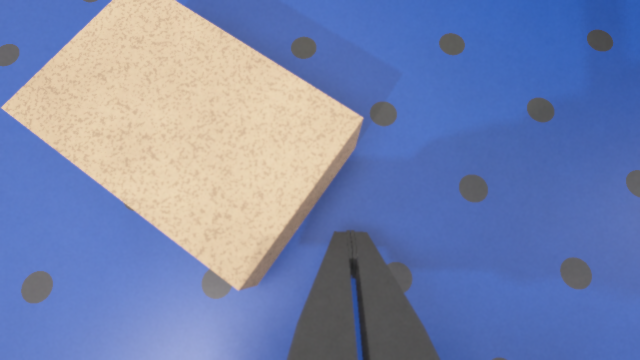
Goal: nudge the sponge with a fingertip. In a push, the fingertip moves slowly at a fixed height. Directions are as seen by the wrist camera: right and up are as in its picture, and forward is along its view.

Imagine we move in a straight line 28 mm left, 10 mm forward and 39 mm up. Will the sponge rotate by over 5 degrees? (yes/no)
yes
